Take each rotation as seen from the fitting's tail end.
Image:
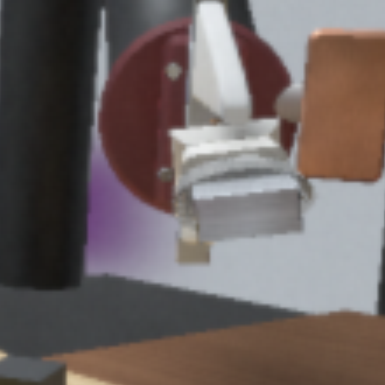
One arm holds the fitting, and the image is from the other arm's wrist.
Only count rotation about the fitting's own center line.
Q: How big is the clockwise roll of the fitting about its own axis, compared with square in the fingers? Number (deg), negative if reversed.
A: 10
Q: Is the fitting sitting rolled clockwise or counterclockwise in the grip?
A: Clockwise
